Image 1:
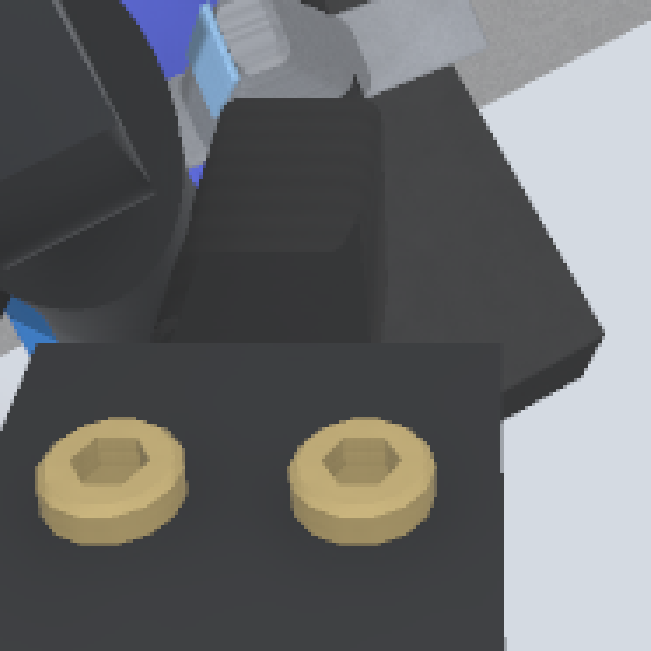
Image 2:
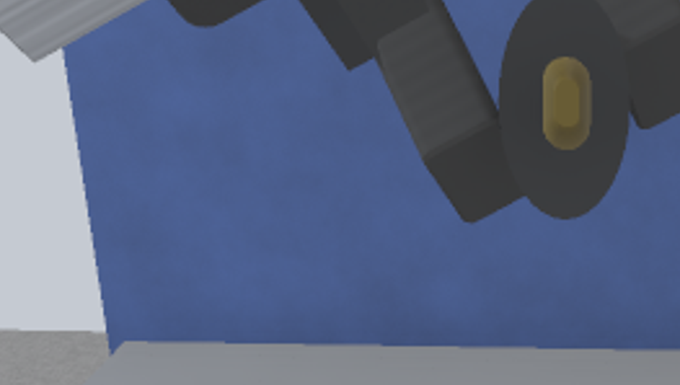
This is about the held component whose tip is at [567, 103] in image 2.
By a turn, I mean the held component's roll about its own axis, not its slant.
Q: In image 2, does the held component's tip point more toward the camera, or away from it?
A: Toward

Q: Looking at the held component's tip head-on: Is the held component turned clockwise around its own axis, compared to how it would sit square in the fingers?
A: Yes

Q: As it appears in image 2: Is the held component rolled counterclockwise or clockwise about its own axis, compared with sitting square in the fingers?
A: Clockwise
